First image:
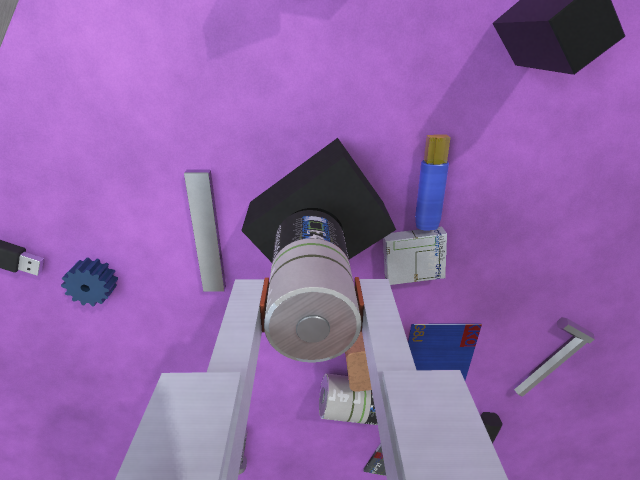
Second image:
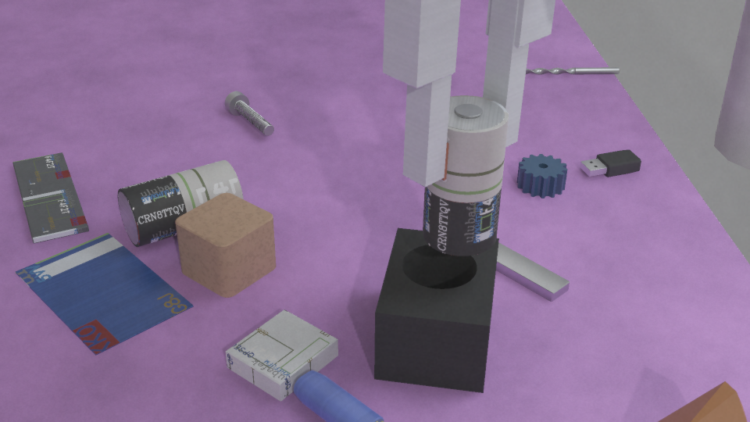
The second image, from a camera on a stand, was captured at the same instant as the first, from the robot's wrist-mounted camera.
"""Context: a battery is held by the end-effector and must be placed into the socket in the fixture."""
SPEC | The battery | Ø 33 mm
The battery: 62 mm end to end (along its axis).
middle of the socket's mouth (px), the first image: [312, 237]
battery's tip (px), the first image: [309, 241]
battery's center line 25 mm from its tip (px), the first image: [310, 269]
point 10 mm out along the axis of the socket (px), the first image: [312, 246]
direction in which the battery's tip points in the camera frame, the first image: [-0.04, -0.48, 0.88]
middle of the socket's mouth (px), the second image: [439, 265]
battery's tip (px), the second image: [459, 234]
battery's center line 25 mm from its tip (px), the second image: [462, 187]
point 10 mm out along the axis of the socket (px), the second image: [440, 248]
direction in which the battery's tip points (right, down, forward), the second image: [-0.01, 0.84, 0.55]
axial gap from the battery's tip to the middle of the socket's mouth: 0.0214 m
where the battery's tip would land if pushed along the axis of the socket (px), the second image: [456, 273]
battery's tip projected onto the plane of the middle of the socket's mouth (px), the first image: [309, 221]
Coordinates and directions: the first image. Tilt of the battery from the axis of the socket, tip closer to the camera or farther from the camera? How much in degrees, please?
0°
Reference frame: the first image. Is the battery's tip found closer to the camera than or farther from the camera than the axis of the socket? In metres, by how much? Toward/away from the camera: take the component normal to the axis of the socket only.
0.0094 m closer
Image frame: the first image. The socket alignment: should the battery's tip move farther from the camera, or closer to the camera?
farther
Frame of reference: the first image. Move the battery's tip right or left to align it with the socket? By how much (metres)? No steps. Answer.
0.0013 m right
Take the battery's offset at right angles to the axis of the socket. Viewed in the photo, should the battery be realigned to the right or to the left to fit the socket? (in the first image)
Right
